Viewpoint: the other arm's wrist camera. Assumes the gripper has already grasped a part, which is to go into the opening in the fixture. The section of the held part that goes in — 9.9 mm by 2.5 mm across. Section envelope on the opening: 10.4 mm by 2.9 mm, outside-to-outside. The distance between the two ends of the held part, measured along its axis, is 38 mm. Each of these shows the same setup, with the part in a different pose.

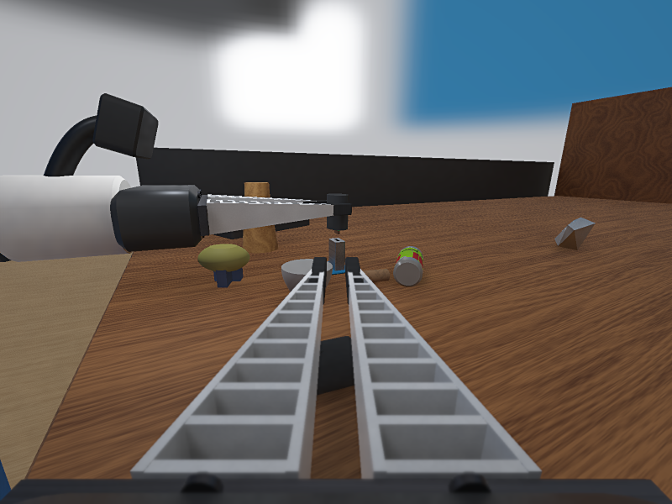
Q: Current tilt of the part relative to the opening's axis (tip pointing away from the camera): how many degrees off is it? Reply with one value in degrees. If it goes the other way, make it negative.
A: 0
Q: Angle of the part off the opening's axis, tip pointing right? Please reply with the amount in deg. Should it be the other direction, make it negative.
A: 0
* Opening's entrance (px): (337, 240)
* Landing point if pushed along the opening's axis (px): (337, 240)
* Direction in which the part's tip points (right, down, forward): [-0.01, 0.97, 0.26]
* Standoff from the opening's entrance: 6.6 mm

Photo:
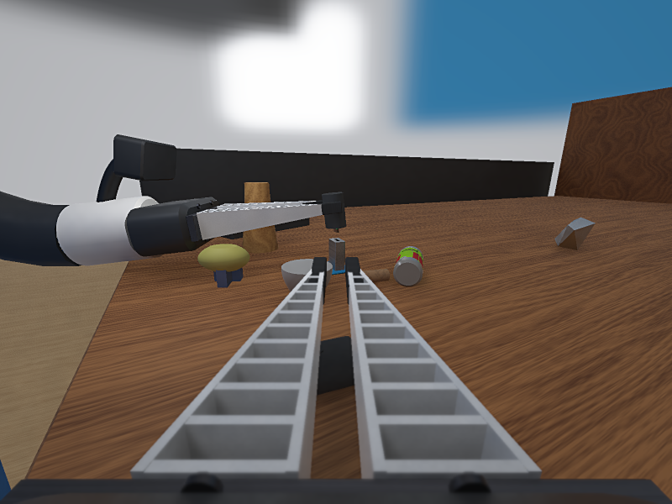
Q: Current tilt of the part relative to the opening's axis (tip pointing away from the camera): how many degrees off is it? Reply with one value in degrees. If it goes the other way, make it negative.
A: 0
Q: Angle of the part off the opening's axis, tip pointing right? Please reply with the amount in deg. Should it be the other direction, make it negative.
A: 7
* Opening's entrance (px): (337, 240)
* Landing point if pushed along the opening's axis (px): (336, 239)
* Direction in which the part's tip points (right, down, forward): [0.11, 0.96, 0.26]
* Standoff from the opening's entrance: 7.8 mm

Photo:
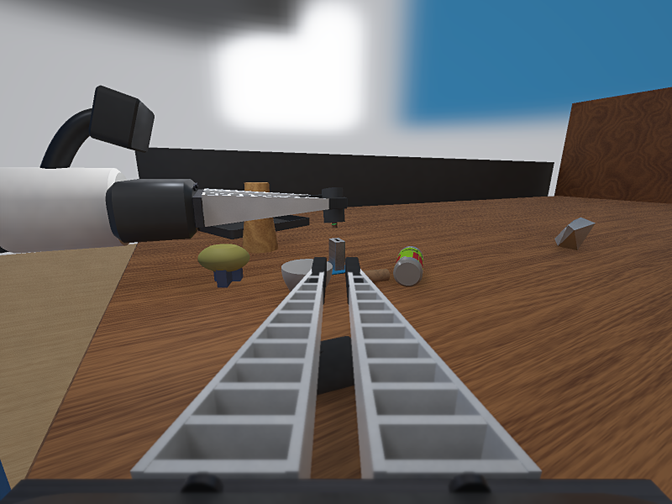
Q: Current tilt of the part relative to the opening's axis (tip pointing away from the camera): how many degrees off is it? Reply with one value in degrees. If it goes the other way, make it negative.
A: -9
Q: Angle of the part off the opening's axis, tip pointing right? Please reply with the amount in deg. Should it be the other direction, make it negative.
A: 5
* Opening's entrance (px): (337, 240)
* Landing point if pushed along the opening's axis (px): (334, 240)
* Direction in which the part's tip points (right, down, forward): [0.07, 0.99, 0.10]
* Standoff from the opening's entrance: 12.1 mm

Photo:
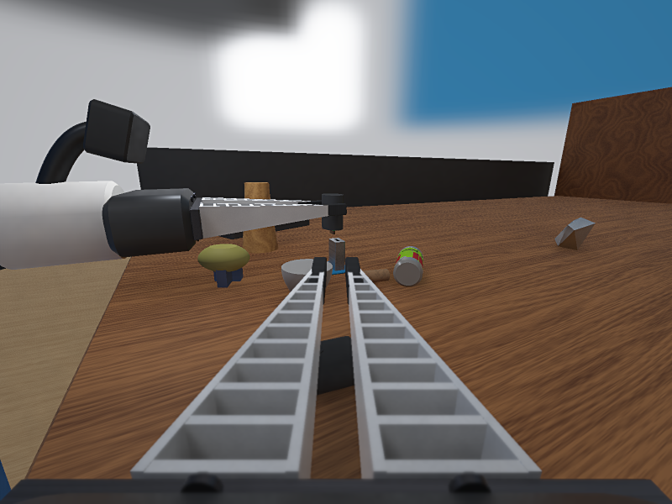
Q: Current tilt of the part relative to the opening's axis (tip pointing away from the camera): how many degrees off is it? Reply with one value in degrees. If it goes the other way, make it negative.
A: 0
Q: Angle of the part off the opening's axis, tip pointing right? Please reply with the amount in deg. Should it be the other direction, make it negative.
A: 0
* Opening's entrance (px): (337, 240)
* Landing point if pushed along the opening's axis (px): (332, 240)
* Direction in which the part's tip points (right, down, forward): [-0.01, 0.97, 0.26]
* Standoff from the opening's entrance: 6.7 mm

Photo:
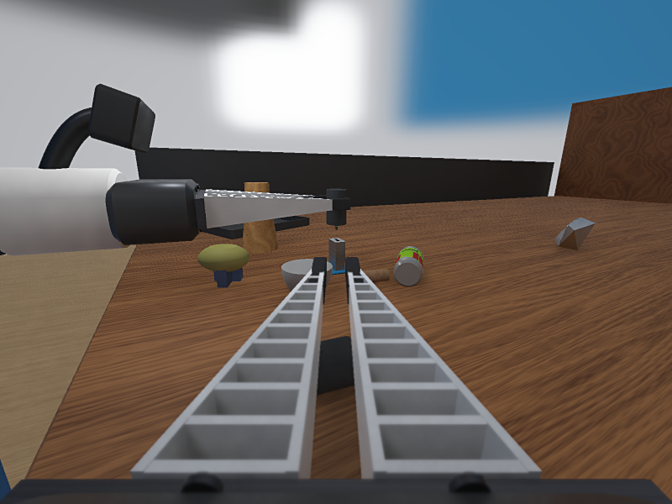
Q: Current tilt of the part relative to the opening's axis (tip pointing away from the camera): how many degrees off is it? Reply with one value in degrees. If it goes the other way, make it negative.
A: 0
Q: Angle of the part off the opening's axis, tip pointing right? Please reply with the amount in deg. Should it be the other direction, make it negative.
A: 0
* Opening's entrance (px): (337, 240)
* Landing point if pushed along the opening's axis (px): (336, 240)
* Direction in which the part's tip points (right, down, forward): [-0.01, 0.97, 0.26]
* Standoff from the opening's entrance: 11.5 mm

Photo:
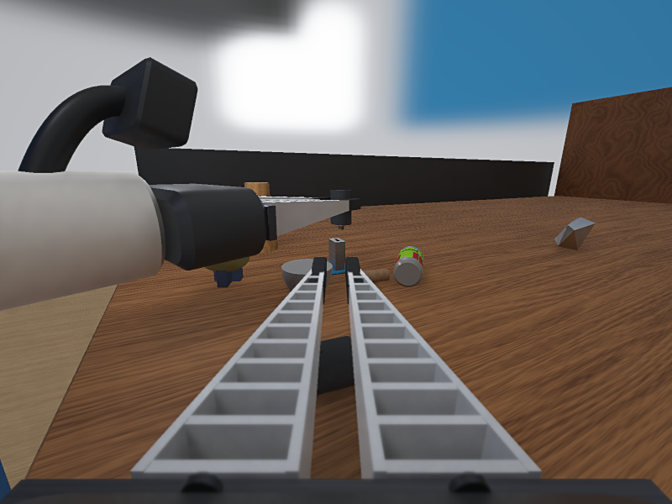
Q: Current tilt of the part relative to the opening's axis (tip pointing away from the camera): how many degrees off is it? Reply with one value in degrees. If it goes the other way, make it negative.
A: -2
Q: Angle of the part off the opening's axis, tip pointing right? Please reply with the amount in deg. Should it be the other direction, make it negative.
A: 1
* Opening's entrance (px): (337, 240)
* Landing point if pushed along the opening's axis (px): (340, 239)
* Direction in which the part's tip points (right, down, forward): [0.00, 0.97, 0.23]
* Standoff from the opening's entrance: 10.3 mm

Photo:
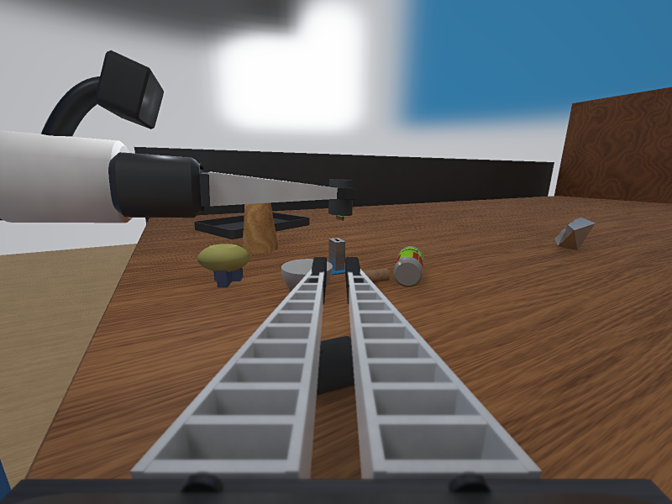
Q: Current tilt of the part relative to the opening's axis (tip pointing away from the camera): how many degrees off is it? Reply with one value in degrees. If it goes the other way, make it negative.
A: 0
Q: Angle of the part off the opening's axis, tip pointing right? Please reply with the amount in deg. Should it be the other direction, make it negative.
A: -1
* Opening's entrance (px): (337, 240)
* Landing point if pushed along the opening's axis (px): (339, 240)
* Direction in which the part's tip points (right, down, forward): [-0.03, 0.97, 0.25]
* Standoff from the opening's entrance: 20.5 mm

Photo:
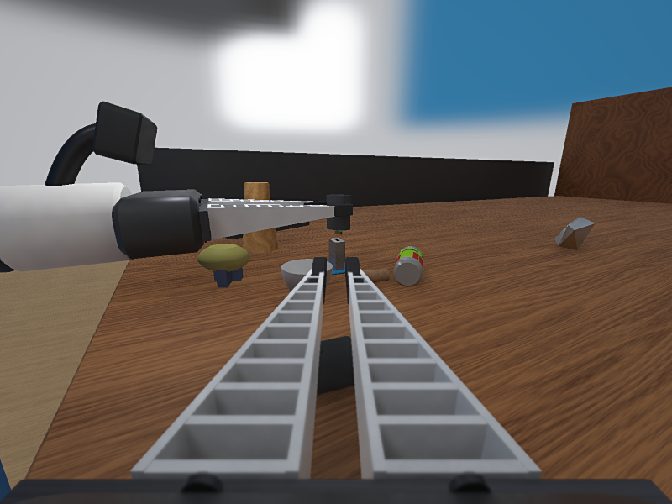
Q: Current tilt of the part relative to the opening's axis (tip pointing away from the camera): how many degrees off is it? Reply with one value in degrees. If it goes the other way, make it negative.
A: -2
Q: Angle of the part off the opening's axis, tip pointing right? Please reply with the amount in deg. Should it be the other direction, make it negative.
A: 1
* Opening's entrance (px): (337, 240)
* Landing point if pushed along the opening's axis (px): (338, 240)
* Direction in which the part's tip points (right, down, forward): [0.01, 0.97, 0.22]
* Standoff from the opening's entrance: 6.3 mm
